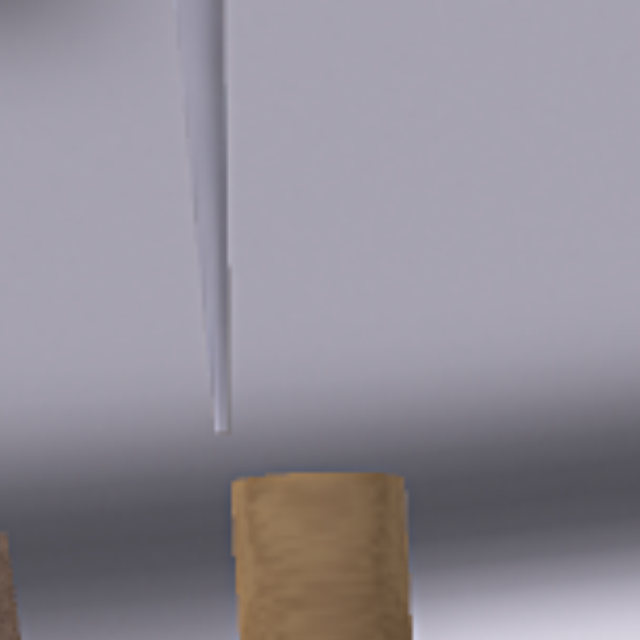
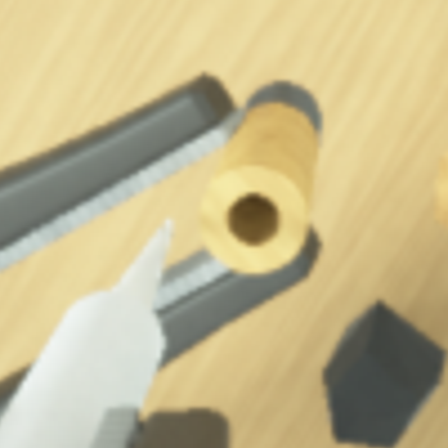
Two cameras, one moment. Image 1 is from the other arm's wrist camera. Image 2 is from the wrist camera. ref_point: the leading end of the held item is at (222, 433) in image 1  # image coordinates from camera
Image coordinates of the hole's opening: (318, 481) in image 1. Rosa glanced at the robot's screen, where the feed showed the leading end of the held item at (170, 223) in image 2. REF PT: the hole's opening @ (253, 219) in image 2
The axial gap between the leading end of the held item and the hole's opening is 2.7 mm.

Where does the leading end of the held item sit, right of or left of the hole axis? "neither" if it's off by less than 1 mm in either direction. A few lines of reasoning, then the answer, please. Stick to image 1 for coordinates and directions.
Leading end at (222, 433), hole at (318, 481)
Gap along the axis ≈ 2.7 mm
Pushed straight in, it lands at (224, 474)
Its miss has a component of 92.8 px left
Scale that way ≈ 14.64 px/mm
Offset = 92.8 / 14.64 = 6.3 mm
So: left
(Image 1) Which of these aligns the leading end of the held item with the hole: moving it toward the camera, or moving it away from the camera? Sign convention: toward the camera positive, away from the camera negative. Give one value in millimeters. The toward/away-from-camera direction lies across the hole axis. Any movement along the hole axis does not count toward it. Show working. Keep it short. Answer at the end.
Image 1: leading end at (222, 433), hole at (318, 481)
Image 2: leading end at (170, 223), hole at (253, 219)
Let g be the gap along the axis, d the offset away from image 1's camera, and s the offset to the right in image 1
s ≈ -6.3 mm
In image 1 it looks 3.4 mm out along the axis: 0.99 g - 0.11 d = 3.4
In image 2 it looks 2.9 mm out along the axis: 0.21 g - 0.84 d + 0.5 s = 2.9
Solving: g = 2.7 mm, d = -6.5 mm
So: -6.5
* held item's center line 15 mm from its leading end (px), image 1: (210, 211)
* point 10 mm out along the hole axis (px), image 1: (311, 342)
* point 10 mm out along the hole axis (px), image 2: (248, 238)
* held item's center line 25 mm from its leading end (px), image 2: (144, 275)
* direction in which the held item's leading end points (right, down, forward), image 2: [0.00, -0.19, 0.98]
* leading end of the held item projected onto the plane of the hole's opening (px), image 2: (172, 218)
